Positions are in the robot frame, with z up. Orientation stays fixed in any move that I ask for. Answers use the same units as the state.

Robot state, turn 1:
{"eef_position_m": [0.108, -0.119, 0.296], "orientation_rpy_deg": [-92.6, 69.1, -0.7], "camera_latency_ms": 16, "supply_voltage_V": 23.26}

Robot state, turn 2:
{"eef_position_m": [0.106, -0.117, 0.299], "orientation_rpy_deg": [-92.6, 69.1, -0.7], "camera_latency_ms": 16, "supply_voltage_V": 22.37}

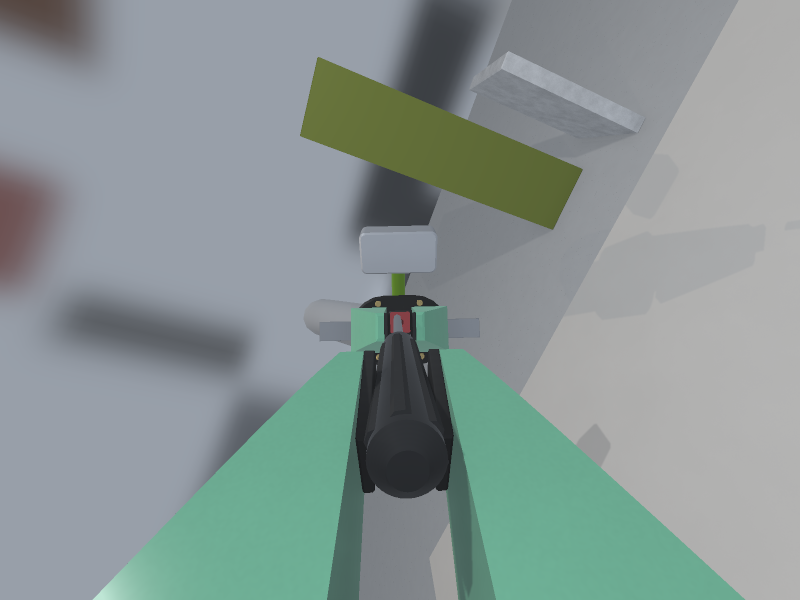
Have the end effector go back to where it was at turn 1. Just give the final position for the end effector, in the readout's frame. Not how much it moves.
[0.108, -0.119, 0.296]

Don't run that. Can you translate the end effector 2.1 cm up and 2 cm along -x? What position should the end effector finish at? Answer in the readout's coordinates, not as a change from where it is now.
[0.086, -0.117, 0.320]
